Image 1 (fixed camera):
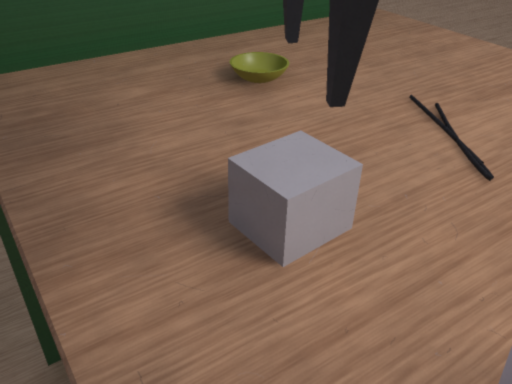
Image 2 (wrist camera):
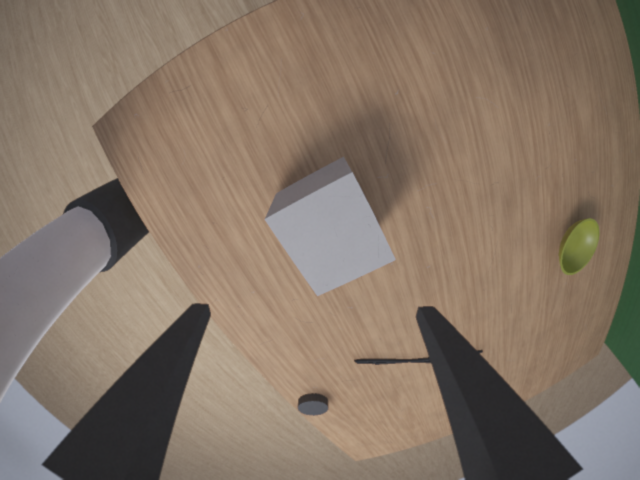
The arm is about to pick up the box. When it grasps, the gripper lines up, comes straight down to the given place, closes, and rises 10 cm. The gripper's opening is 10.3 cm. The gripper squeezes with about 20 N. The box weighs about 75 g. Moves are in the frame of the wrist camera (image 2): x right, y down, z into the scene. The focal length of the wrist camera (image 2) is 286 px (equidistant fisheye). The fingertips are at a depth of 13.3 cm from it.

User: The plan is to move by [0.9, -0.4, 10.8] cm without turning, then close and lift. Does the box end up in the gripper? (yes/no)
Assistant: no

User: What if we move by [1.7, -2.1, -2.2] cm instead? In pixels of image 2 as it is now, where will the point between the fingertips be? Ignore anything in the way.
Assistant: [356, 275]

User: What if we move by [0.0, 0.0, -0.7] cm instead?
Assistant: [313, 317]

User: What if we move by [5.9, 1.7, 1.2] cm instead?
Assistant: [420, 334]

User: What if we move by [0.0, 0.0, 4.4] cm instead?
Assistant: [314, 295]
